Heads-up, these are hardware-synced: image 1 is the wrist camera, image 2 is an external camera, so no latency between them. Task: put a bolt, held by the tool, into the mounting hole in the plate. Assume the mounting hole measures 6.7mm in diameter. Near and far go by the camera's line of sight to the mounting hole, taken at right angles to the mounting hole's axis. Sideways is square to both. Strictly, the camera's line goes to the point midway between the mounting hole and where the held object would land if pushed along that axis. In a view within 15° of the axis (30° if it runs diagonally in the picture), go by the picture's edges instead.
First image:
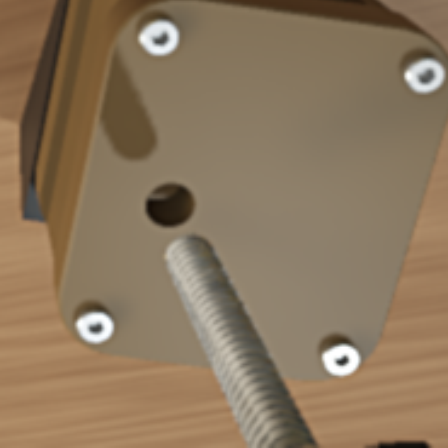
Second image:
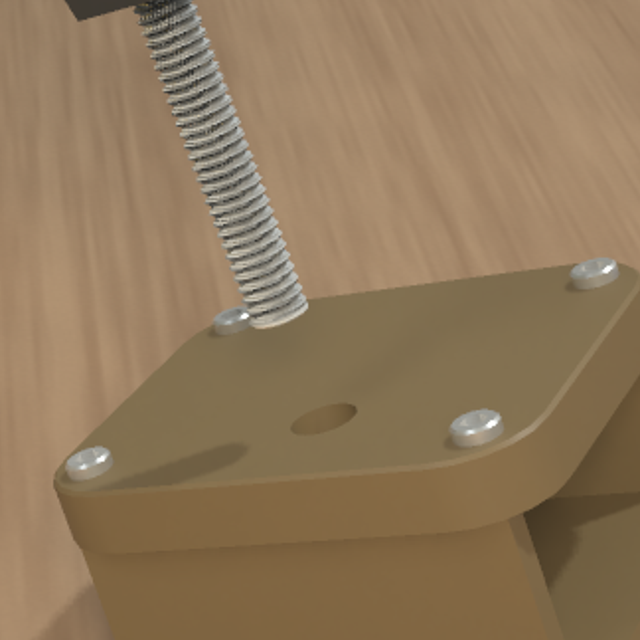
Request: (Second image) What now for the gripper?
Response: Swing the bolt's tail end 2.5 degrees toward the viewer, pivoting on its tip. Move the bolt 0.7 mm to the right. Then guide it straight in.
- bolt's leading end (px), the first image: (189, 254)
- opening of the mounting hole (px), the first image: (170, 205)
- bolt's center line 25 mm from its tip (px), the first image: (264, 409)
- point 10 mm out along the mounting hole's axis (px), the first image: (189, 252)
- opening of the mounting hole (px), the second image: (323, 419)
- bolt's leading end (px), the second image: (280, 316)
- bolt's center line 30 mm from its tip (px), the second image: (171, 26)
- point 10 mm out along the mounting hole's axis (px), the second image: (291, 325)
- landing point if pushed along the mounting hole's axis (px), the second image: (316, 421)
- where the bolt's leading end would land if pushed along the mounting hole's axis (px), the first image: (167, 201)

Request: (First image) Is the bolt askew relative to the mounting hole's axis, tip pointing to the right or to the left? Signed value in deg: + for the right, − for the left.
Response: -2.5

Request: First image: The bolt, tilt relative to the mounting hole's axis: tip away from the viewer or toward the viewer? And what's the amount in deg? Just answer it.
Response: away, 1.5 degrees

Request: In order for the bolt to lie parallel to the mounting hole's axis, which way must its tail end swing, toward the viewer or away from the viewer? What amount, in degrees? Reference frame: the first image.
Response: away, 1.5 degrees
